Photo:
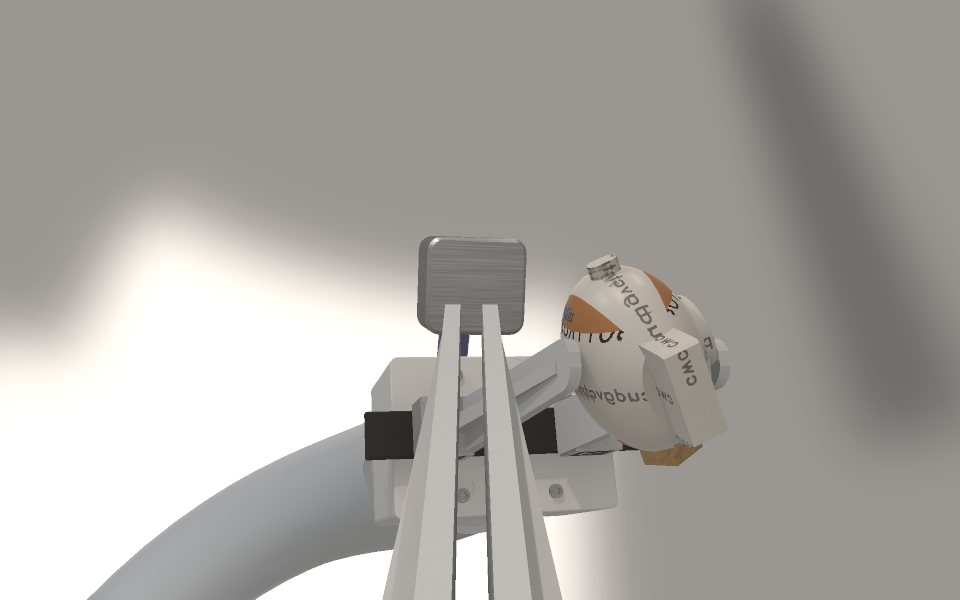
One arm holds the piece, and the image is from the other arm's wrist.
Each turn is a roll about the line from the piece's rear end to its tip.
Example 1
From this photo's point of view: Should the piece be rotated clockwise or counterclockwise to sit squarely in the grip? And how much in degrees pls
clockwise, 25°
